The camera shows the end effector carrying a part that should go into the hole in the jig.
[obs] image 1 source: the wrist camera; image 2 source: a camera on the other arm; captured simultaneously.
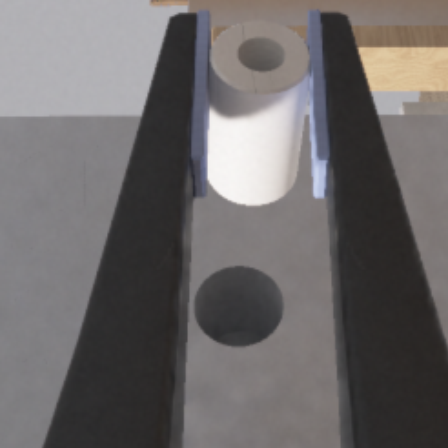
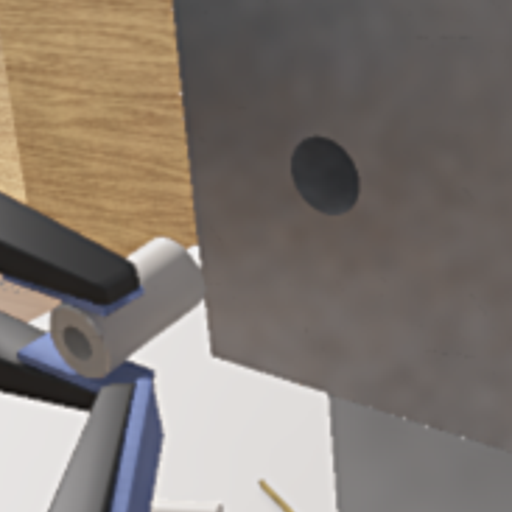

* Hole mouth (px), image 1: (238, 305)
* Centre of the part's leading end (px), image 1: (251, 167)
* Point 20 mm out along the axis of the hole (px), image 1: (236, 239)
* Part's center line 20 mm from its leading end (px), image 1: (259, 74)
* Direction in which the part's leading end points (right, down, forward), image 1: [-0.04, 0.73, 0.68]
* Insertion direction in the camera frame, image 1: [0.02, 0.74, 0.67]
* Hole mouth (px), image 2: (324, 176)
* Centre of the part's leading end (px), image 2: (174, 274)
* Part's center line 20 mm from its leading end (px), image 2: (94, 331)
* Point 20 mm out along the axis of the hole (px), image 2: (259, 215)
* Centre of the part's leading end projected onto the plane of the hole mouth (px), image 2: (317, 187)
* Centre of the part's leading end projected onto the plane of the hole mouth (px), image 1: (253, 315)

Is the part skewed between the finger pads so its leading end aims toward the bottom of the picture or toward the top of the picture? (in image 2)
Up

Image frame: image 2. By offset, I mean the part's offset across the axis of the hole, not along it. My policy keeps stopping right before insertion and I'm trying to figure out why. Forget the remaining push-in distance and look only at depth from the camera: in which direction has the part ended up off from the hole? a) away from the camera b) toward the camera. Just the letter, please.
a

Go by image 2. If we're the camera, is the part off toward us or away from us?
away from us

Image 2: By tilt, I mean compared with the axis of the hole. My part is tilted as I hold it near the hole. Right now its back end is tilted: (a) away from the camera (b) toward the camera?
a

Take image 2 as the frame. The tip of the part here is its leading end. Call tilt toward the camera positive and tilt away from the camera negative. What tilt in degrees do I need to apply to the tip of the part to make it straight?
-2°
